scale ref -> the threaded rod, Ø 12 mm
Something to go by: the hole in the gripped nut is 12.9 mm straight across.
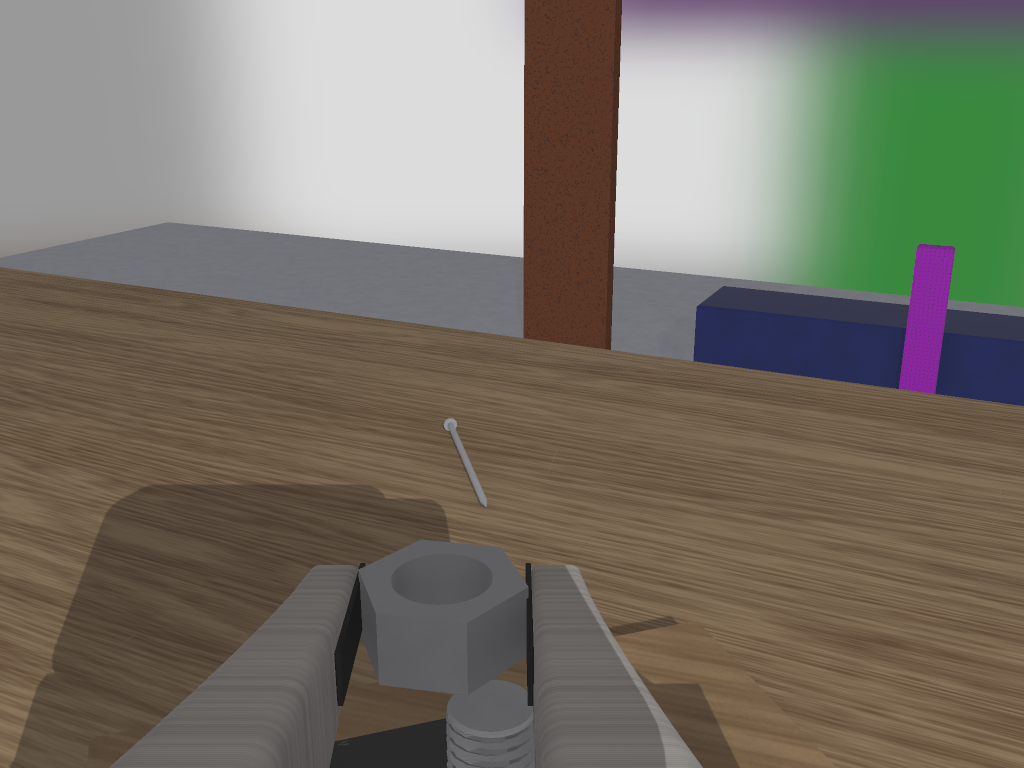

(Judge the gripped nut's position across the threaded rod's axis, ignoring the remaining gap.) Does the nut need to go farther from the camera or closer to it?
Closer to the camera, by 3.4 mm.

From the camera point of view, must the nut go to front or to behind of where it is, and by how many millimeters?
To front, 3.4 mm

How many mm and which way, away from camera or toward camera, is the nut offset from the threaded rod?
3.4 mm away from the camera.

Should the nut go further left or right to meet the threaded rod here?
right

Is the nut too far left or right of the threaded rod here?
left

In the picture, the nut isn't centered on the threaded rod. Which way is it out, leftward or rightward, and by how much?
Leftward, 6.1 mm
